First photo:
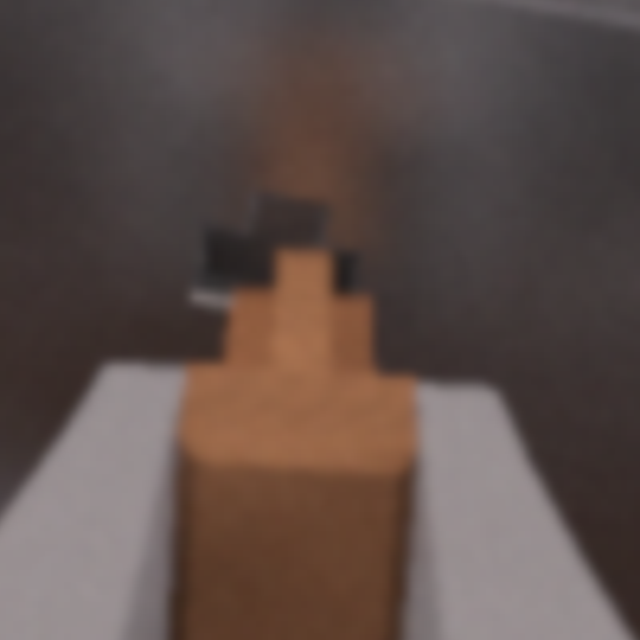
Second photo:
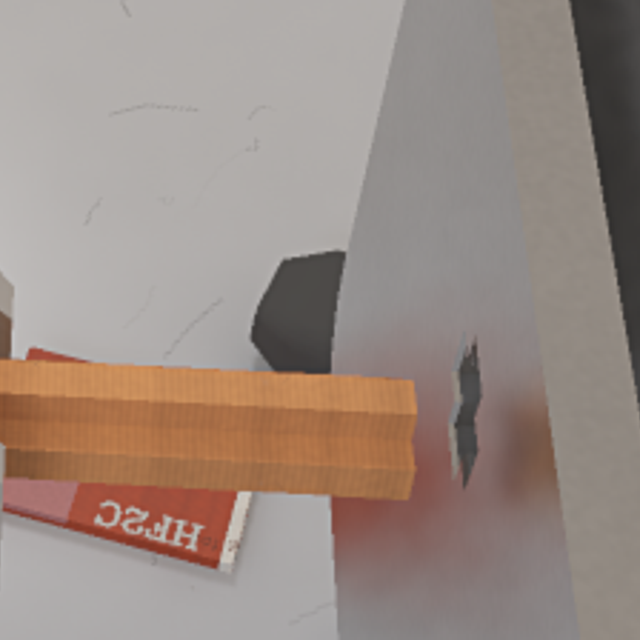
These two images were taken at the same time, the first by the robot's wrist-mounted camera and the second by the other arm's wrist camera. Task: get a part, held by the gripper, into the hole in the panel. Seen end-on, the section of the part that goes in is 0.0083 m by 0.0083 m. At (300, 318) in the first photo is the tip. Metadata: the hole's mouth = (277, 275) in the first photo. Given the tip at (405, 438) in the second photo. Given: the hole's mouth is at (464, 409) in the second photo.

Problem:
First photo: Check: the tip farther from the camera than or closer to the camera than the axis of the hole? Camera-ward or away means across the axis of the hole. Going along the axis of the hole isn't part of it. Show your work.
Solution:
The first photo: tip at (300, 318), hole at (277, 275)
The second photo: tip at (405, 438), hole at (464, 409)
Let g be the gap along the axis, d the offset away from the first photo's camera, and s the offset to the right in the first photo
s ≈ 1.6 mm
In the first photo it looks 2.4 mm out along the axis: 0.27 g + 0.96 d - 0.02 s = 2.4
In the second photo it looks 3.7 mm out along the axis: 0.98 g + 0.15 d - 0.13 s = 3.7
Solving: g = 3.8 mm, d = 1.5 mm
Answer: Farther
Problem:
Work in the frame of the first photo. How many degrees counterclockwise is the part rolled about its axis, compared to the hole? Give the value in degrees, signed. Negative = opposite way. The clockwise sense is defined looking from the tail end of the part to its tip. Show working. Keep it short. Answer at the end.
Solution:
Across its tip, its midline runs from (232, 313) to (368, 322)
Matched to the hole, that would run from (233, 306) to (367, 329)
So it's rolled about 7° counterclockwise
Answer: +7
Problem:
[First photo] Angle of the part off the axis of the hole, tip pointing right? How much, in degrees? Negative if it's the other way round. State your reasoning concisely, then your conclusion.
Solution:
Tip at (300, 318)
30 mm back along its center line: (293, 484)
If it were straight, that would be at (288, 483)
The difference has a component of 5.1 px right
At about 19.53 px/mm, that's 5.1 / 19.53 = 0.3 mm
Its tail end leans asin(0.3 / 30) = 1° that way, so its tip points left
Answer: -1
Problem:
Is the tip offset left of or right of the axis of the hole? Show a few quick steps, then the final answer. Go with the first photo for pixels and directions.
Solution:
Tip at (300, 318), hole at (277, 275)
Gap along the axis ≈ 3.8 mm
Pushed straight in, it lands at (301, 300)
Its miss has a component of 26.2 px right
Scale that way ≈ 16.19 px/mm
Offset = 26.2 / 16.19 = 1.6 mm
Answer: Right
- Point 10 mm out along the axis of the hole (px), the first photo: (272, 321)
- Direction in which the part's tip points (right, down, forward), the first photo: [0.01, -0.28, 0.96]
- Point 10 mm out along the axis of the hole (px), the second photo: (314, 400)
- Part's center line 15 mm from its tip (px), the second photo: (183, 426)
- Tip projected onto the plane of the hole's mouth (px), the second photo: (463, 442)
